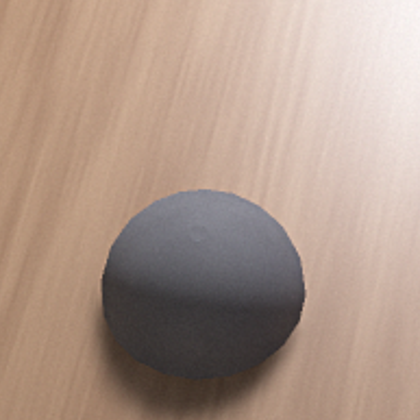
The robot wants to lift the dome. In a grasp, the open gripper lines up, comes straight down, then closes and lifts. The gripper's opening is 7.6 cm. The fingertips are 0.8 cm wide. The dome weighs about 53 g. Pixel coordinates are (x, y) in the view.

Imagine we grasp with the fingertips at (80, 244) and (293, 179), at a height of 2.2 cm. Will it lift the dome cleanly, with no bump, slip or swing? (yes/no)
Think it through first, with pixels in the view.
Way in: clear.
The fingers overlap it by 1.0 cm from their tips.
They meet a corner or a slope.
That's too steep for friction to hold.
Answer: no
